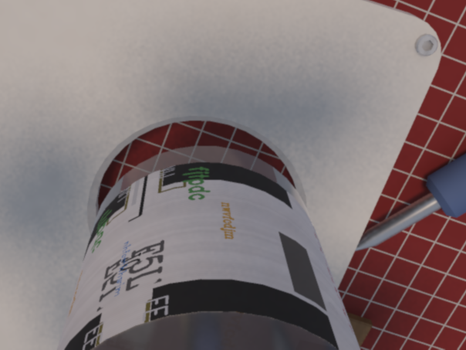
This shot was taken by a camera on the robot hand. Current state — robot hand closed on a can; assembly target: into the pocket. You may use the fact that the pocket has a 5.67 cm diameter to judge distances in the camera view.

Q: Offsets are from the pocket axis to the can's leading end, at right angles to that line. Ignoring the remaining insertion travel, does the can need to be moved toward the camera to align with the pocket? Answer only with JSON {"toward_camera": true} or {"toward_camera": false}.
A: {"toward_camera": false}

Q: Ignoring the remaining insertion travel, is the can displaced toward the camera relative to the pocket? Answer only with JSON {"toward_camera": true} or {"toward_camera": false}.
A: {"toward_camera": true}

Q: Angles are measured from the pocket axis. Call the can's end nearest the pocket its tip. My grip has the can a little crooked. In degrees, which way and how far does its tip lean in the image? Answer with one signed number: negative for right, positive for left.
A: 2.0°

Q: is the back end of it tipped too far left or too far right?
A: right

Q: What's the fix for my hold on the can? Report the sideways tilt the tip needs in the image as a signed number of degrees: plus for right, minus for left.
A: 2.0°

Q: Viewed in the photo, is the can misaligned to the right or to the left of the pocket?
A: Right
